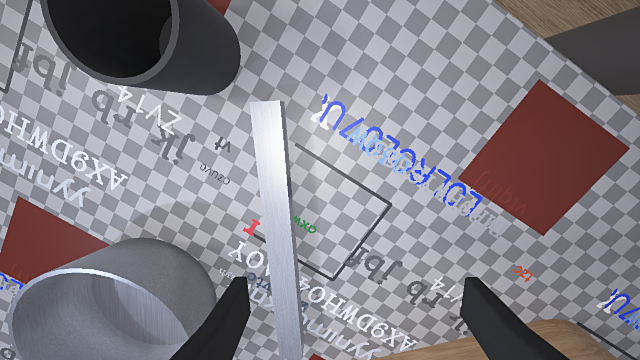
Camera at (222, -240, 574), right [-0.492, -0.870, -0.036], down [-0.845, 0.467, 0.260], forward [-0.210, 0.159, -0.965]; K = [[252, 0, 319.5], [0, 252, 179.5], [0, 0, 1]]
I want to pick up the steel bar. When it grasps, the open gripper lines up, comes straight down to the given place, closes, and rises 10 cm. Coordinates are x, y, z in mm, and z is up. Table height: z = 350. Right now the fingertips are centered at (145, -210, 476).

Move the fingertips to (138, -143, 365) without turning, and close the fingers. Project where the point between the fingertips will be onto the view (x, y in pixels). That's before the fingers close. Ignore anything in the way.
(282, 245)

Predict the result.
It's held firmly, and lifts cleanly.

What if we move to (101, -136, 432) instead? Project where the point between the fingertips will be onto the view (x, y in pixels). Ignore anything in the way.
(283, 339)

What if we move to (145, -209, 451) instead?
(347, 265)
